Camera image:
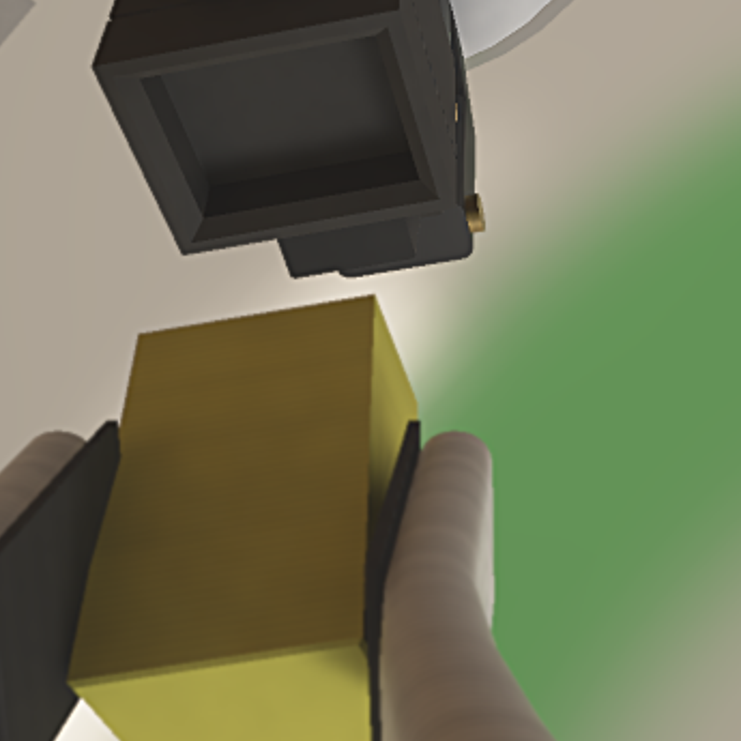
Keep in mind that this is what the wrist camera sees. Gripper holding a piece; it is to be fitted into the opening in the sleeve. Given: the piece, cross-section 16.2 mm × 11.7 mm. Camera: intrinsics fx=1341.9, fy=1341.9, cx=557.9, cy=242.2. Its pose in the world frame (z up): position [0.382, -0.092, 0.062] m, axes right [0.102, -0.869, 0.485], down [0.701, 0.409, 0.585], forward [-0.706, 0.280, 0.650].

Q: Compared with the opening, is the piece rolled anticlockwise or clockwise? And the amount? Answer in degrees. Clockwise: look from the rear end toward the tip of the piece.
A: 0°
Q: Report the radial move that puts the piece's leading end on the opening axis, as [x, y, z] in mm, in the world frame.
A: [-0.1, 1.6, -1.5]
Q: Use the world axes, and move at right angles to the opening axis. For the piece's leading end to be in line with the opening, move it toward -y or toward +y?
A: +y
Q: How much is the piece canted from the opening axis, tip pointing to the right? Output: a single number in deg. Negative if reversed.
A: -1
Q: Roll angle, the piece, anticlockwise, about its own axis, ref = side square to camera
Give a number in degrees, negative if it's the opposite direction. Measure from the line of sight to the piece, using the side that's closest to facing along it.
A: +21
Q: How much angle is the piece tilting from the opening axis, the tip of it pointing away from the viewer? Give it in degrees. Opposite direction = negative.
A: -3
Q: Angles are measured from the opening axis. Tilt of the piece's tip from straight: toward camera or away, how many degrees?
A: Toward, 3°
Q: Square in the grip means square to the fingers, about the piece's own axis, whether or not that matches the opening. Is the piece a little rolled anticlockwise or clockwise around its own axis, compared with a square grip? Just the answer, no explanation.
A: Anticlockwise
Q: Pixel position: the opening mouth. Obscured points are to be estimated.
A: (283, 141)
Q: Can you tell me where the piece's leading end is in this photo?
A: (283, 366)
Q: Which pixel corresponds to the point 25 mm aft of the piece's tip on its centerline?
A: (250, 705)
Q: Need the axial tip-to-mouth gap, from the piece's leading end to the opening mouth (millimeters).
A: 26 mm
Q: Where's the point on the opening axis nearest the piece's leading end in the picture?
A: (250, 362)
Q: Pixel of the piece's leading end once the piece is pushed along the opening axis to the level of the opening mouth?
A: (310, 145)
